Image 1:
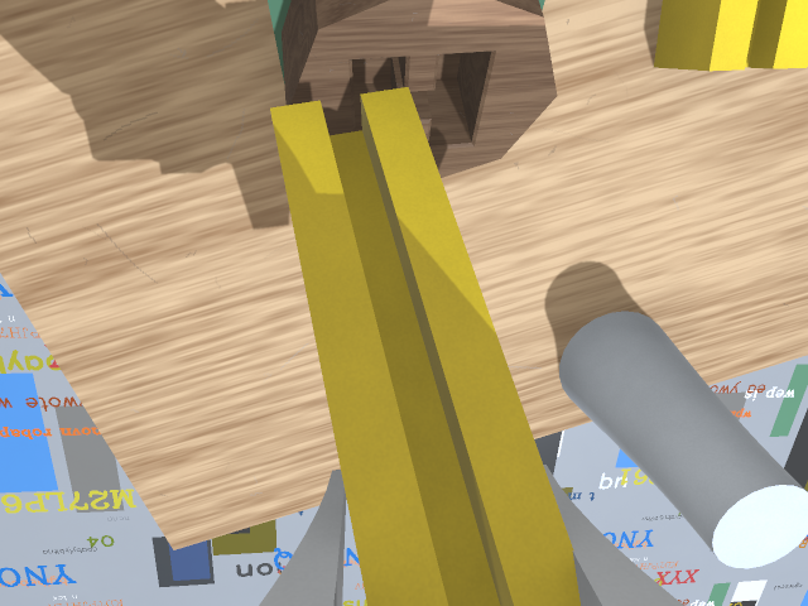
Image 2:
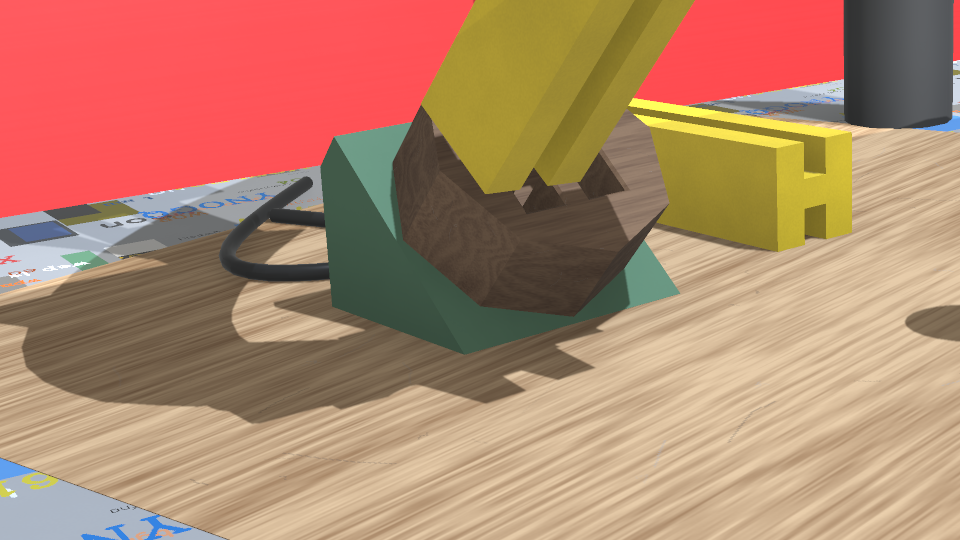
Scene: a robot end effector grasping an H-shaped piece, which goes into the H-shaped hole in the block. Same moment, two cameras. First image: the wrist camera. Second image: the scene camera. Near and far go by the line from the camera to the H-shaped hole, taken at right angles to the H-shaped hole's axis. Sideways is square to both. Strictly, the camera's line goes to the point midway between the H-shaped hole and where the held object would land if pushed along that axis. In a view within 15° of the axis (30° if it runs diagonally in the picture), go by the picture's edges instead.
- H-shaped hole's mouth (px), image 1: (418, 108)
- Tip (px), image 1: (344, 146)
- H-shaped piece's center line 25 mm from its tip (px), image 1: (362, 212)
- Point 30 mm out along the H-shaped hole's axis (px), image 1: (433, 188)
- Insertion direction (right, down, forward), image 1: [-0.14, -0.91, 0.40]
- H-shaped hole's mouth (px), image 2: (546, 151)
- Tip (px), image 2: (501, 143)
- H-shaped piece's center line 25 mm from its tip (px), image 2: (536, 81)
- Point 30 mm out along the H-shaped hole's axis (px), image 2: (584, 87)
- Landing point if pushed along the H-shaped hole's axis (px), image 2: (487, 167)
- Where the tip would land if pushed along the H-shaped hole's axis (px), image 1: (341, 116)
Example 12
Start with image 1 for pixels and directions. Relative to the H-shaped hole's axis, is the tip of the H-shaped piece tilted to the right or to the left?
Left
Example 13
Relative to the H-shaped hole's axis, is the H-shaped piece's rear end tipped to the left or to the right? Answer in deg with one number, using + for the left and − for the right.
-7
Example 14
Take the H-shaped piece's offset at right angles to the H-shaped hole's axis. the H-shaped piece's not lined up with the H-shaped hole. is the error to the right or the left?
to the left
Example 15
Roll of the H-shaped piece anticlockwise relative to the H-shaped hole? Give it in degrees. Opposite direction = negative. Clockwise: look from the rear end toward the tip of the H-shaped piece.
0
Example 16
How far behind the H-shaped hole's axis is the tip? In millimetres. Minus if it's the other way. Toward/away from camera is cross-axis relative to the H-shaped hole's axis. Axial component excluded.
-1.2
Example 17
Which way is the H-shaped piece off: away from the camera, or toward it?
toward
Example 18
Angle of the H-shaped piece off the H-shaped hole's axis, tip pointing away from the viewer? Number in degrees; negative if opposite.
3
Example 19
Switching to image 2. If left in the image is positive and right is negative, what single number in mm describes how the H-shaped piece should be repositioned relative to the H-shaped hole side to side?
-13.5 mm
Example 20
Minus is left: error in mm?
-13.5 mm
